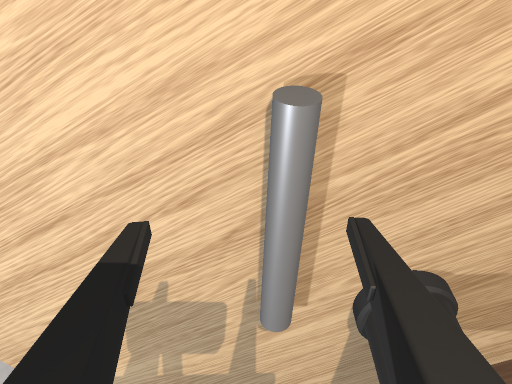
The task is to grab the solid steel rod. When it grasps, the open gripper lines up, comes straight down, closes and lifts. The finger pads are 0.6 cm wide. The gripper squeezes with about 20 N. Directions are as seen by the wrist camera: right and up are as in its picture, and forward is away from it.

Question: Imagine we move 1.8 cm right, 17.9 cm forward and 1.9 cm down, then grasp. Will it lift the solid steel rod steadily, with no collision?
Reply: Yes

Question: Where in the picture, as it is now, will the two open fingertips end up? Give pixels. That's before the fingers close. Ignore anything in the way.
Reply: [238, 230] and [316, 229]

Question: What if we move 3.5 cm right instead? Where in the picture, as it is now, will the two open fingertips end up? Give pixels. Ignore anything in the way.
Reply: [268, 227] and [464, 223]

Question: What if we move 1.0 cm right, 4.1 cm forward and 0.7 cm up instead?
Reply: [204, 200] and [349, 197]

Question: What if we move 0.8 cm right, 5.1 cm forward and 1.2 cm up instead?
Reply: [202, 188] and [338, 185]

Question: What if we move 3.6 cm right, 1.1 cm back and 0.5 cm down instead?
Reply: [273, 249] and [489, 245]
